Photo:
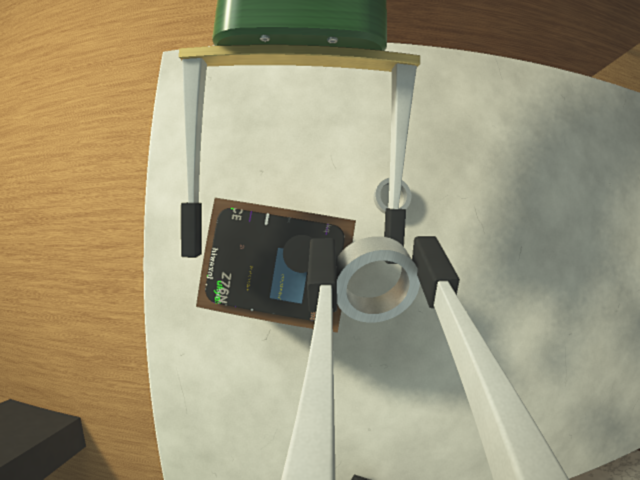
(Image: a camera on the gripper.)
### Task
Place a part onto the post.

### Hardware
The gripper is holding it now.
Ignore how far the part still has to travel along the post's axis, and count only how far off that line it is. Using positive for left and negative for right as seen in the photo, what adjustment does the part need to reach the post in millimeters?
+29.4 mm

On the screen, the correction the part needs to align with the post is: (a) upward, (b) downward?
(a) upward

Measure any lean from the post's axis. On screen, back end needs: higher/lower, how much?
Higher, 31°

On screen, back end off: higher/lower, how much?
Lower, 31°
